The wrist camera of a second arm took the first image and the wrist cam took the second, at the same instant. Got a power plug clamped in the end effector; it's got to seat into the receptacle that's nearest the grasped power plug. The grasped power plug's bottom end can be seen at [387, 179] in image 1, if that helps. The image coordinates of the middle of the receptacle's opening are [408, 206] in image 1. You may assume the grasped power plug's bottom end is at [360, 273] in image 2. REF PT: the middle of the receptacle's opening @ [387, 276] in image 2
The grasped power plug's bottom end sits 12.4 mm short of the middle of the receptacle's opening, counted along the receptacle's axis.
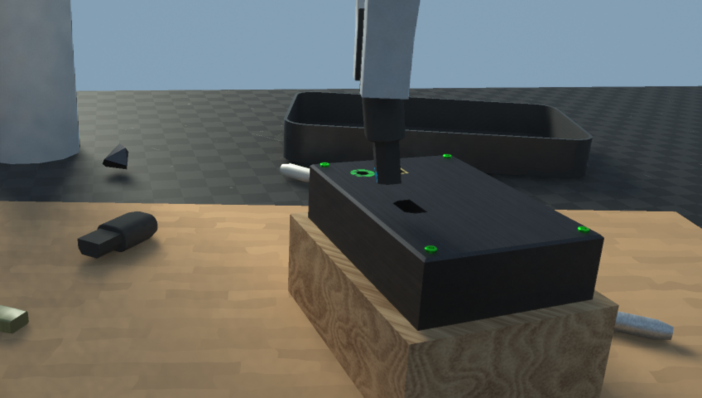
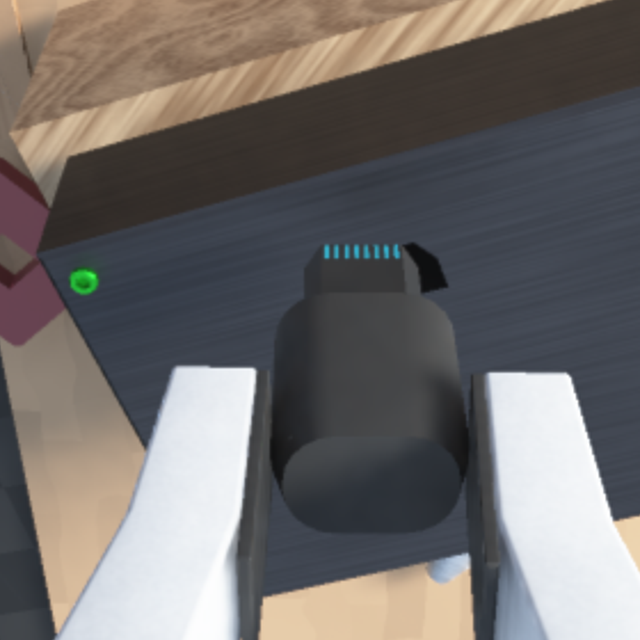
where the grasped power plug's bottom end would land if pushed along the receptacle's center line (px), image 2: [362, 219]
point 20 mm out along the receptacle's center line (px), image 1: [412, 158]
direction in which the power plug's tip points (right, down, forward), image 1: [0.08, 0.95, 0.31]
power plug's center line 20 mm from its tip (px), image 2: [365, 355]
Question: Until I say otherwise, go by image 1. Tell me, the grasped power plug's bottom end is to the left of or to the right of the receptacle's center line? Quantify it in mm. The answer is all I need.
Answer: 9 mm left
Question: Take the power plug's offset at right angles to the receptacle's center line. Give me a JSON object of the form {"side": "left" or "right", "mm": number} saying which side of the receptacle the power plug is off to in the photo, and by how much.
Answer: {"side": "left", "mm": 9}
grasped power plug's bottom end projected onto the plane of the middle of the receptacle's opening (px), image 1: [385, 209]
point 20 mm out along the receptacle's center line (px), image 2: [388, 367]
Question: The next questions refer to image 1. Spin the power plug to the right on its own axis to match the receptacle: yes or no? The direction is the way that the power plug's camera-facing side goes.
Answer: yes
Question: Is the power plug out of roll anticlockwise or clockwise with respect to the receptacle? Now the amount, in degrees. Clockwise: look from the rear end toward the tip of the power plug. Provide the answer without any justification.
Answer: 19.2° clockwise
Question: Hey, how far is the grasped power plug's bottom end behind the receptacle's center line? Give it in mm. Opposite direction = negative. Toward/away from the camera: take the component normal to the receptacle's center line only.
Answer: -5
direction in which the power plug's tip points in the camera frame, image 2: [0.00, -0.43, 0.90]
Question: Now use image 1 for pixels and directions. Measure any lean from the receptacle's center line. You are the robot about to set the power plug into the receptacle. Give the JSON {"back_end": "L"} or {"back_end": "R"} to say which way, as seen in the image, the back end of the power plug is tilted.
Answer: {"back_end": "L"}
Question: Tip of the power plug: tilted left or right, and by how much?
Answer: Right by 7.6°
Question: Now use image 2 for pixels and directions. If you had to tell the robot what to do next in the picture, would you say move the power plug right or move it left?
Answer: I'd say move it right.
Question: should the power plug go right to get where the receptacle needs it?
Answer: yes
